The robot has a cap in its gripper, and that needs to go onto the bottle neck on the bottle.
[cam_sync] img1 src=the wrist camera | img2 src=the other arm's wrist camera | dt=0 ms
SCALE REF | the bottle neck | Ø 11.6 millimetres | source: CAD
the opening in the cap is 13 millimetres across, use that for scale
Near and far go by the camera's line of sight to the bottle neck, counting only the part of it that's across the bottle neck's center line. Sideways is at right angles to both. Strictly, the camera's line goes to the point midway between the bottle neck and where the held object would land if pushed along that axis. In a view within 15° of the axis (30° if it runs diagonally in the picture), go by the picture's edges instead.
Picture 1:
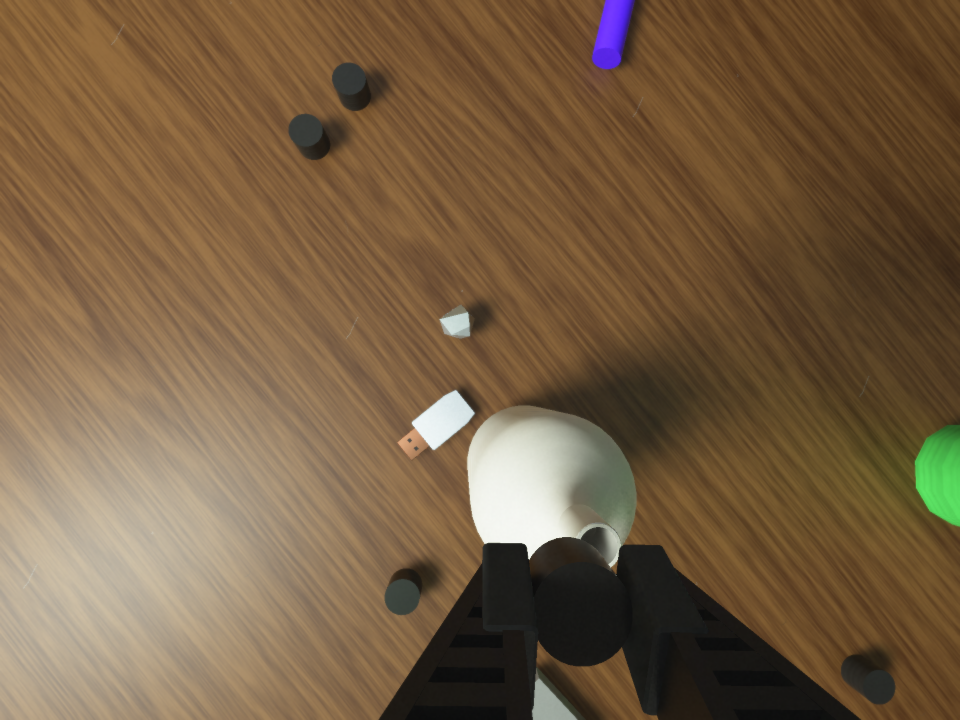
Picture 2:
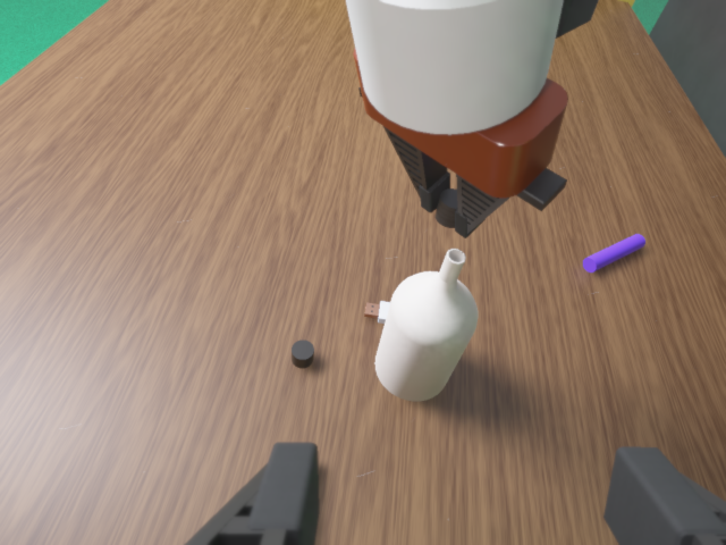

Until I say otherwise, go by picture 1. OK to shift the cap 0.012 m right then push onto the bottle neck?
No. Tilt the cap's rear end 2° right, pivoting on its leading end. Then make that move, and push it straight on.
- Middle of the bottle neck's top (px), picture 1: (598, 547)
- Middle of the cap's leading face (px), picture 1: (566, 580)
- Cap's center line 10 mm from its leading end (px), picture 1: (576, 602)
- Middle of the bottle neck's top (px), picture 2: (456, 255)
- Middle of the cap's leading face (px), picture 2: (449, 218)
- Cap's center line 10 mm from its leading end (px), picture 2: (453, 204)
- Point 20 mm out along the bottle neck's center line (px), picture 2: (465, 232)
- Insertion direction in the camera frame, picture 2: [-0.14, 0.64, 0.76]
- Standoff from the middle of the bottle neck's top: 0.021 m
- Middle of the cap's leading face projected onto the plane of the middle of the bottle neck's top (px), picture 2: (440, 243)
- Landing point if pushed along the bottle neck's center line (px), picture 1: (547, 546)
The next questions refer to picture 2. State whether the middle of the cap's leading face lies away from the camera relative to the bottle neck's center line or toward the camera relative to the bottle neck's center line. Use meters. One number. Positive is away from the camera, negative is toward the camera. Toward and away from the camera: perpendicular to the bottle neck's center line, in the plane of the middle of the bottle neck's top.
0.006
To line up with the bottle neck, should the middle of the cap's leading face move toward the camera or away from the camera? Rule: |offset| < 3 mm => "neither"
Toward
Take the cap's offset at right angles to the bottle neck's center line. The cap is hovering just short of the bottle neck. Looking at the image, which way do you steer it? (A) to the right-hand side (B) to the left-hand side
A
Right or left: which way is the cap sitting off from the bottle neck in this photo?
left
